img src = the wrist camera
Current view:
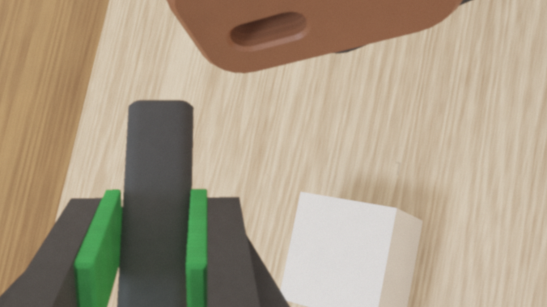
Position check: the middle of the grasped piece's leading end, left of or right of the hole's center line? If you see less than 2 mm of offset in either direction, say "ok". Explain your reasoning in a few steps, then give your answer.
Tip at (161, 104), hole at (268, 32)
Gap along the axis ≈ 2.0 mm
Pushed straight in, it lands at (161, 93)
Its miss has a component of 105.1 px left
Scale that way ≈ 6.76 px/mm
Offset = 105.1 / 6.76 = 15.5 mm
=> Left

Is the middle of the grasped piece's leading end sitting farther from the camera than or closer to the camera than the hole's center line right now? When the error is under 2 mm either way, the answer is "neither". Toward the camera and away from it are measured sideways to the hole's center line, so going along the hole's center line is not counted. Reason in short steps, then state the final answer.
Tip at (161, 104), hole at (268, 32)
Gap along the axis ≈ 2.0 mm
Pushed straight in, it lands at (161, 93)
Its miss has a component of 60.6 px farther from the camera
Scale that way ≈ 4.09 px/mm
Offset = 60.6 / 4.09 = 14.8 mm
=> Farther

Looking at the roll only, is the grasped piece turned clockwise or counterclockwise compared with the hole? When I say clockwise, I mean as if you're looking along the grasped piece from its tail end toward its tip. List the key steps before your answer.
Across its tip, its midline runs from (132, 104) to (189, 104)
Matched to the hole, that would run from (136, 108) to (186, 99)
So it's rolled about 22° clockwise
=> Clockwise

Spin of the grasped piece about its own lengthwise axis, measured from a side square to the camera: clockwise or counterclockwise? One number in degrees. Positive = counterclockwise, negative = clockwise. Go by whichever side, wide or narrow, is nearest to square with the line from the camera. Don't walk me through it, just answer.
5

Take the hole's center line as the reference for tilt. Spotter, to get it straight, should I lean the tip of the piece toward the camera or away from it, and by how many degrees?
Away from the camera, 11°

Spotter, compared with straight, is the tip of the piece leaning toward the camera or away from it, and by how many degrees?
Toward the camera, 11°

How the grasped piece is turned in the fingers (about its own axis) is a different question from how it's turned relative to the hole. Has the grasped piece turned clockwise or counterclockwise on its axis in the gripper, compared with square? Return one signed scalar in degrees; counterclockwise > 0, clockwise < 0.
0

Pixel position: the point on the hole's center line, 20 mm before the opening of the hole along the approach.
(273, 159)

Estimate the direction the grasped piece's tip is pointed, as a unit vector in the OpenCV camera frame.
[0.05, -0.94, 0.33]
